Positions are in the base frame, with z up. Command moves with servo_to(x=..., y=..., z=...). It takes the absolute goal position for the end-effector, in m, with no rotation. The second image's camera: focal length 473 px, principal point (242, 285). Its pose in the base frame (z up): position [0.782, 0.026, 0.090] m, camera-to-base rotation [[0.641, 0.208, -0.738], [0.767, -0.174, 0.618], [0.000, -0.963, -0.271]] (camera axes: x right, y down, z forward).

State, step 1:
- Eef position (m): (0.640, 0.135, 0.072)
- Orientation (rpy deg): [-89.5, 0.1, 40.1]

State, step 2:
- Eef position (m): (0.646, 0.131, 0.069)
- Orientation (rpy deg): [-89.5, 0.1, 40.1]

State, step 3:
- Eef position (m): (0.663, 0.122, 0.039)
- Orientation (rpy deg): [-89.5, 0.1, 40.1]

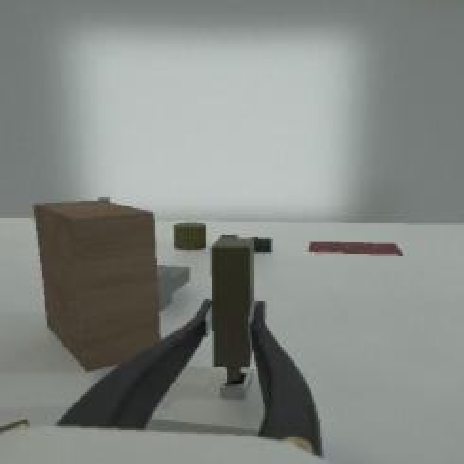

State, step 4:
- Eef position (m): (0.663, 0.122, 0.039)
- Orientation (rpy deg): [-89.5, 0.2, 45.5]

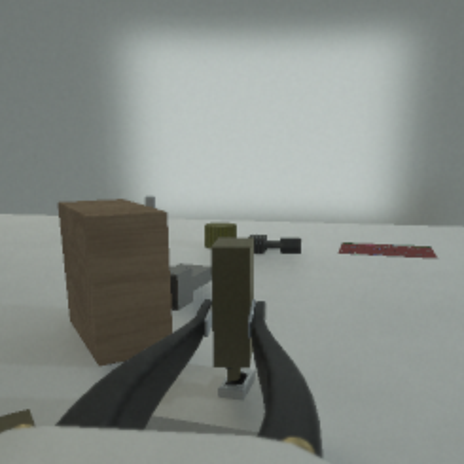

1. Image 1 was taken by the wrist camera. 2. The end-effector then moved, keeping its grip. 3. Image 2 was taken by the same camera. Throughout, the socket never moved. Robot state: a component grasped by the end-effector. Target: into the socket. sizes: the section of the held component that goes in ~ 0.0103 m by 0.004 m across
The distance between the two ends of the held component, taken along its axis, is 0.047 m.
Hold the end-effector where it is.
servo_to(x=0.663, y=0.122, z=0.039)
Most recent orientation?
[-89.5, 0.2, 45.5]
